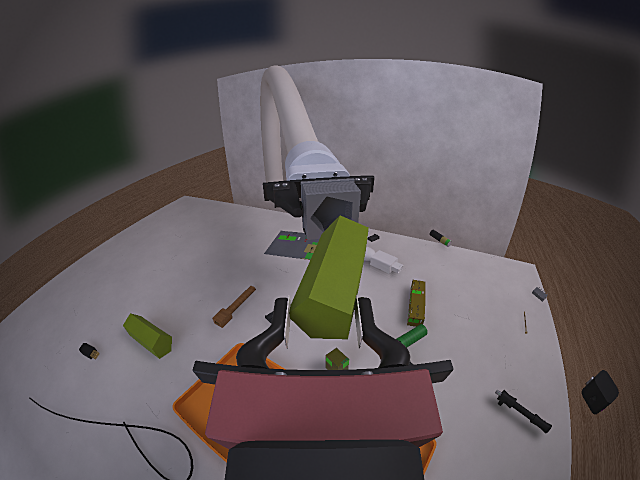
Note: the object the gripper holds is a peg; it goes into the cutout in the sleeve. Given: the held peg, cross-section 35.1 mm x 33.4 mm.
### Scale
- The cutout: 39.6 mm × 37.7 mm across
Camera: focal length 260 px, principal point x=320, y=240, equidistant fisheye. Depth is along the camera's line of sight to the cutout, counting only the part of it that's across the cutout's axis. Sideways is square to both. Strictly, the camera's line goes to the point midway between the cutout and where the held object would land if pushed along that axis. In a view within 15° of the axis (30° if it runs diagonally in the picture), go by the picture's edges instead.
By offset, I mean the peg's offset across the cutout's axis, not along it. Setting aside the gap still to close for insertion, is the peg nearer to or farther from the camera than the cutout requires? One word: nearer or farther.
nearer
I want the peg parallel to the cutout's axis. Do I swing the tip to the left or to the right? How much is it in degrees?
23° left
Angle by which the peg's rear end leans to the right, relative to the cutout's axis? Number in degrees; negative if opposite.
-23
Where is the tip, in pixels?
x=346, y=237
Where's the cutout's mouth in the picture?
x=333, y=216
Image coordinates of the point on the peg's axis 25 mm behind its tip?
x=340, y=259
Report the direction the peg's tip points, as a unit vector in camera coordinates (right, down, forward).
[0.25, -0.57, 0.78]
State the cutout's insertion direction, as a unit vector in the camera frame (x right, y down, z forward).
[-0.18, -0.57, 0.81]
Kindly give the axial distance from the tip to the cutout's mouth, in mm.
44.1
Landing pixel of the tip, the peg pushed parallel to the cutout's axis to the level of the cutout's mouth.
x=333, y=208
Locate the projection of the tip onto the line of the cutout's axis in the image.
x=346, y=245
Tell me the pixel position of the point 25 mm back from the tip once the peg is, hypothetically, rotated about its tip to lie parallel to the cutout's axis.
x=356, y=258
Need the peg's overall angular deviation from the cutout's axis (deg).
25
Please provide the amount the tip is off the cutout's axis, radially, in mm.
7.5
